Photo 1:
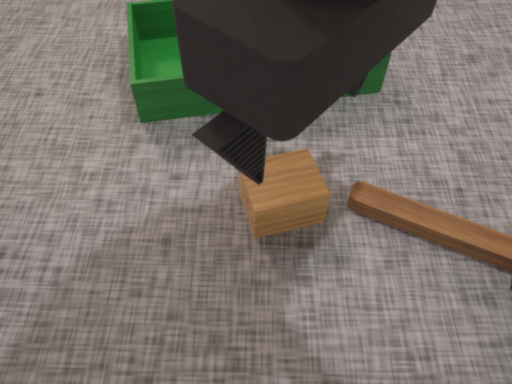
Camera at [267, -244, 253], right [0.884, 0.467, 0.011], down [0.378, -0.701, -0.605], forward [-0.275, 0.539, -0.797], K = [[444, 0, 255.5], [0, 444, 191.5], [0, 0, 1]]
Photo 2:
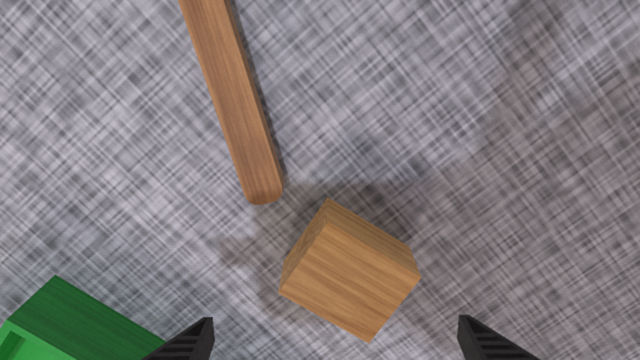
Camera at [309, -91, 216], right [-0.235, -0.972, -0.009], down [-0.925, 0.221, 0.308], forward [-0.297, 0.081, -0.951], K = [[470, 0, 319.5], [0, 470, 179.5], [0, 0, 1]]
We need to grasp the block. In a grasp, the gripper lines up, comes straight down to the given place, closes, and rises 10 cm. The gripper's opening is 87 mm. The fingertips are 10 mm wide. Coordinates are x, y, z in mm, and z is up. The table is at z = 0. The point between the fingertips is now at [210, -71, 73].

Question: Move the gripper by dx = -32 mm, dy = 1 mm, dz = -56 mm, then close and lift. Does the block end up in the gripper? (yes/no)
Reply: no

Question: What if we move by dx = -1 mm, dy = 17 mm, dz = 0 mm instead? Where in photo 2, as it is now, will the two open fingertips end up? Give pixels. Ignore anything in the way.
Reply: [169, 340] and [410, 338]

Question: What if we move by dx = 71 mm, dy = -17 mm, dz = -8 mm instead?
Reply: [201, 121] and [468, 117]
